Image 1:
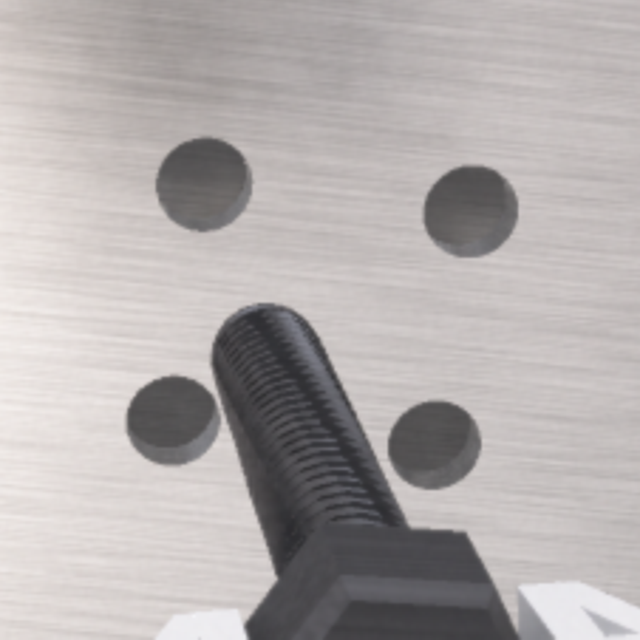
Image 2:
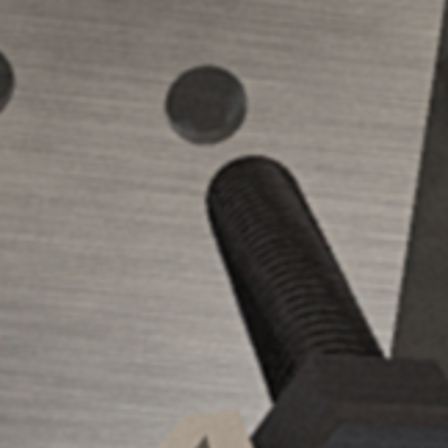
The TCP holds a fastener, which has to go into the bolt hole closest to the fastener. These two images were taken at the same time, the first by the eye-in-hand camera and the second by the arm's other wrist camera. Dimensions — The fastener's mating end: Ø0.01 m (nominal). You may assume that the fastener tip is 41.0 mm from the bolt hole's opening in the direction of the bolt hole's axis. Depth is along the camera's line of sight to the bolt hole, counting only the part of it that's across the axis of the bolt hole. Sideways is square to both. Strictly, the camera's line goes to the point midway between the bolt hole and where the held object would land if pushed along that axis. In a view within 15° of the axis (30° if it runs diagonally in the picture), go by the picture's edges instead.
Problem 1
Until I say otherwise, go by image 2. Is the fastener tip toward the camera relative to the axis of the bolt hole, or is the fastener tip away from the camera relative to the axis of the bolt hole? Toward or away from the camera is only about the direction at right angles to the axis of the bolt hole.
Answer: Toward
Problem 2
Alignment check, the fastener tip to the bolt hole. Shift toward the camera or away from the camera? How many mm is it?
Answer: Away, 3.5 mm
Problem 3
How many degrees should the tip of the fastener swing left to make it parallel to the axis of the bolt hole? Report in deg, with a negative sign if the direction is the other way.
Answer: -1
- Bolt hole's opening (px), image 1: (204, 184)
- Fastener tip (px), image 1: (265, 354)
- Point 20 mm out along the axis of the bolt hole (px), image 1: (229, 241)
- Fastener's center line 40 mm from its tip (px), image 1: (351, 573)
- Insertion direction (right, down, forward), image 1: [-0.04, -0.16, 0.99]
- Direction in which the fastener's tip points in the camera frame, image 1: [-0.03, -0.15, 0.99]
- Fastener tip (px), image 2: (251, 198)
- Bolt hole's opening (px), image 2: (206, 105)
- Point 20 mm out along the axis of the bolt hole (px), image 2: (227, 160)
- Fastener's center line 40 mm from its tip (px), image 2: (334, 394)
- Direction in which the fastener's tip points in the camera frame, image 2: [-0.06, -0.16, 0.99]
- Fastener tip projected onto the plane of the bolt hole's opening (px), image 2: (203, 77)
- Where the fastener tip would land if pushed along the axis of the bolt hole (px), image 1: (207, 217)
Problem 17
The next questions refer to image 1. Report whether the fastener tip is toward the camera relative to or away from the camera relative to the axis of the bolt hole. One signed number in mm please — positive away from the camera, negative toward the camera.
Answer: 3.5
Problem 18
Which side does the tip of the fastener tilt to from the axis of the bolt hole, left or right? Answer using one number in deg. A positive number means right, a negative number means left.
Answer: 1
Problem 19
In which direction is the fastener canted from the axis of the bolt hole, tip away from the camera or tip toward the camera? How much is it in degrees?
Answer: 0 degrees
